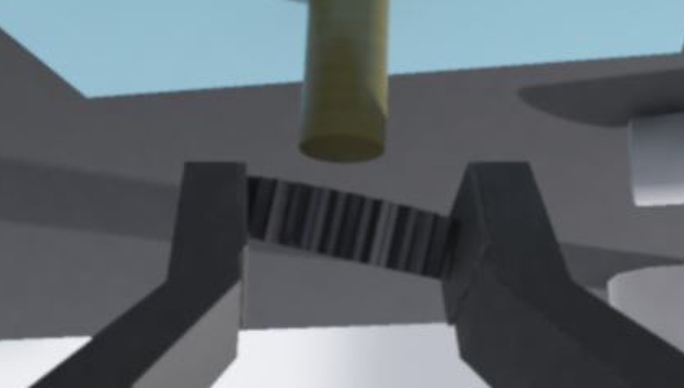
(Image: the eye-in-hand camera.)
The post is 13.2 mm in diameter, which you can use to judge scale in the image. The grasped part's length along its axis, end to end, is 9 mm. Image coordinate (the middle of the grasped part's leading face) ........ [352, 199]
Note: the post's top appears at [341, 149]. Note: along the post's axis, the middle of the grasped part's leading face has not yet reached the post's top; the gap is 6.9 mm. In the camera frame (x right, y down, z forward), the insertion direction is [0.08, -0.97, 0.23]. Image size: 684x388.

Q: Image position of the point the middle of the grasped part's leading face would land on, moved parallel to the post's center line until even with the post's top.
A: [354, 157]
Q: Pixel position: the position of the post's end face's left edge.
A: [298, 148]
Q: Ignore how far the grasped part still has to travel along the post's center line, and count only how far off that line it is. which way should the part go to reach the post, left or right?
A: left
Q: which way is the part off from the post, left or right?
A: right
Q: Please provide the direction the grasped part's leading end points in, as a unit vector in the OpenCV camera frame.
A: [0.22, -0.98, -0.02]
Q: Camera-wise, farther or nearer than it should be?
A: Farther
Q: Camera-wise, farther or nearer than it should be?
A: Farther
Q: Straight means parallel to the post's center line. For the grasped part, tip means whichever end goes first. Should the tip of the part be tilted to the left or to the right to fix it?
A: The tip should be tilted to the left.
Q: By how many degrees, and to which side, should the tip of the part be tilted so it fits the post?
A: 10° to the left
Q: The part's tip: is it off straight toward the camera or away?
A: Toward, by 13°.
